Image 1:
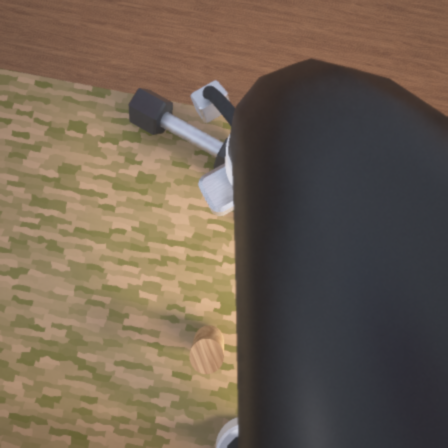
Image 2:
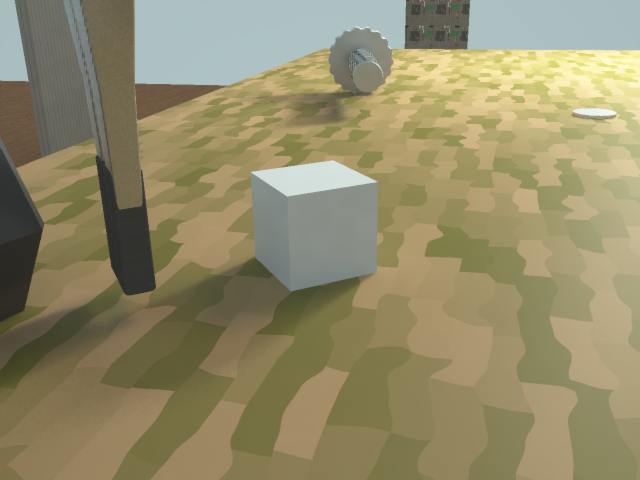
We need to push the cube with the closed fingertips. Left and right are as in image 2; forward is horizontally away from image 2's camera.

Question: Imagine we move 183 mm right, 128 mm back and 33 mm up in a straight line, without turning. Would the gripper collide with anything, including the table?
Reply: No
